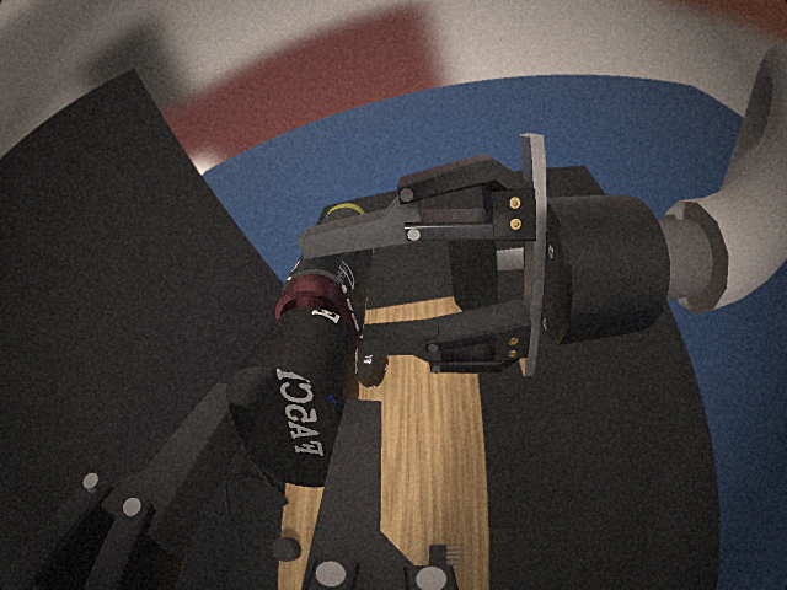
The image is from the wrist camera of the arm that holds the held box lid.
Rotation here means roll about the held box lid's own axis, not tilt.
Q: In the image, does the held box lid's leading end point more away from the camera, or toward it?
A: away

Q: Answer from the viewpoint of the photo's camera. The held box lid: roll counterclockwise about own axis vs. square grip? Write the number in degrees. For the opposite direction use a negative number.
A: 0.0
